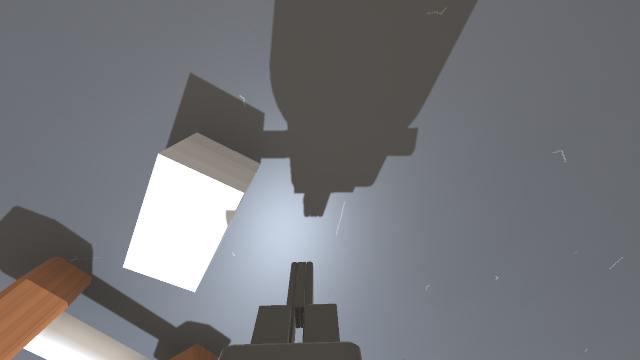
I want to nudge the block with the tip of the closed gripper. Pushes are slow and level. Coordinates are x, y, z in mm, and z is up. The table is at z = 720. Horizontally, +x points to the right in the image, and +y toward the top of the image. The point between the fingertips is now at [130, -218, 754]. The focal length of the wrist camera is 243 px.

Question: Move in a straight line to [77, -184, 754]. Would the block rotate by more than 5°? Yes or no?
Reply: Yes
